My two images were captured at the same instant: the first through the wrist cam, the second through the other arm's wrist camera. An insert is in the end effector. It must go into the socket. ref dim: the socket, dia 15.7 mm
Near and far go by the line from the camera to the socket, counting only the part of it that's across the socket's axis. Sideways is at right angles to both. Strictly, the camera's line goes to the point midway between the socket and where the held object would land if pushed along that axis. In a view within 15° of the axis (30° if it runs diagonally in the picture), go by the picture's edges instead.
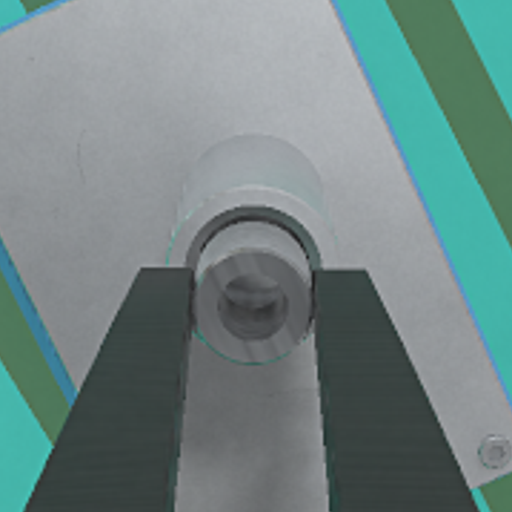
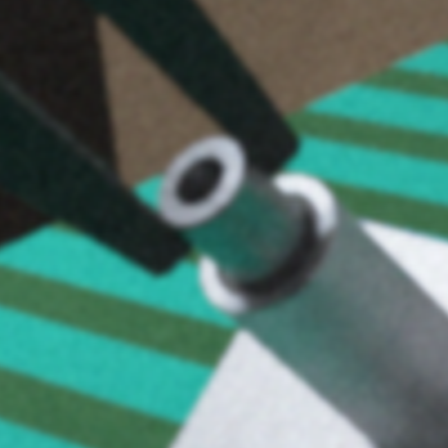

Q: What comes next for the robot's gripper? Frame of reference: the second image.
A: It's lined up and straight, so push it straight in.
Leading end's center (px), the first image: (253, 277)
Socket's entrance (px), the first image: (253, 273)
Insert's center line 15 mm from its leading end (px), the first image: (252, 305)
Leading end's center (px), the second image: (259, 236)
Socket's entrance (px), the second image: (266, 243)
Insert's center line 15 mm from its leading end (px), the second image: (203, 183)
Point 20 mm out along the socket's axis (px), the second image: (192, 173)
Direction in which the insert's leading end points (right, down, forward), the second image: [0.55, 0.52, 0.66]
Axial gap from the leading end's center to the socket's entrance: 2 mm
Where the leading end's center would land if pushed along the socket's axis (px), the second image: (266, 243)
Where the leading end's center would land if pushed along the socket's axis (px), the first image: (253, 273)
